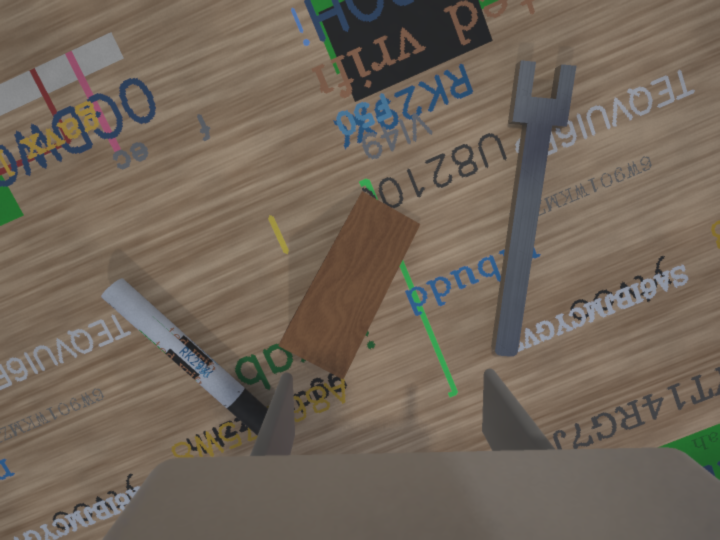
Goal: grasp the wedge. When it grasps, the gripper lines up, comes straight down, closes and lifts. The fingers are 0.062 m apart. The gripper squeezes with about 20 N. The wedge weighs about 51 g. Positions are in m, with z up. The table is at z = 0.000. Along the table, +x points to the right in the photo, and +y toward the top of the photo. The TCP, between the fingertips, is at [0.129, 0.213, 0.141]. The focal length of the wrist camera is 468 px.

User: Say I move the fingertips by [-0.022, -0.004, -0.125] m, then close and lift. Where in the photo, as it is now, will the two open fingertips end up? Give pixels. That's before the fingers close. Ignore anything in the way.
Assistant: [283, 315] and [388, 313]

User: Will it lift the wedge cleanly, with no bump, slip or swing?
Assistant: Yes.
